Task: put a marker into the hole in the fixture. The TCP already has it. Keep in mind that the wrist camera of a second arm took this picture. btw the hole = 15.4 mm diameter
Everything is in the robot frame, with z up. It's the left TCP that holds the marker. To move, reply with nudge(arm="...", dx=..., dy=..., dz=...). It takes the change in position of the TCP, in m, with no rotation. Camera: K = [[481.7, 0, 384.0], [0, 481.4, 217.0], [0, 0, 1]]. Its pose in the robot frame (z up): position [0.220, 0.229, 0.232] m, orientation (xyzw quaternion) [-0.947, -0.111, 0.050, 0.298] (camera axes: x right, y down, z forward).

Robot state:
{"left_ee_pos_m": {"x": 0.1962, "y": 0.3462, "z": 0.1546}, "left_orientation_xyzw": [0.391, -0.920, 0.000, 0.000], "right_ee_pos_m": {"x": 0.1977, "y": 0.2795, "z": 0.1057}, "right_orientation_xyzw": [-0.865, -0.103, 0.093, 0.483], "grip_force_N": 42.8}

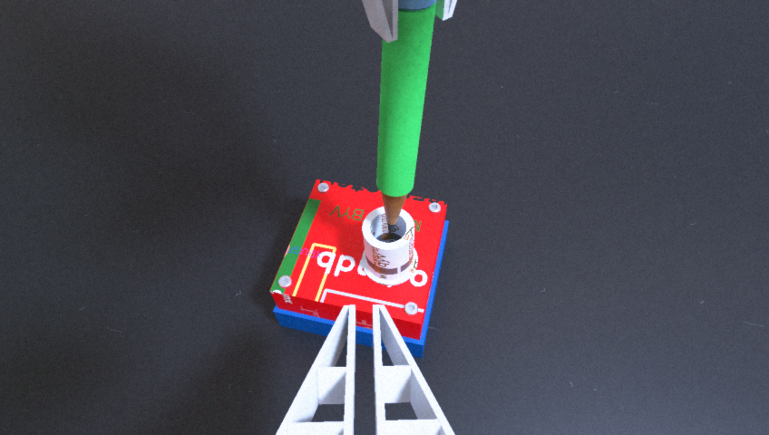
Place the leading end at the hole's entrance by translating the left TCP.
nudge(arm="left", dx=-0.0016, dy=0.0023, dz=-0.0002)
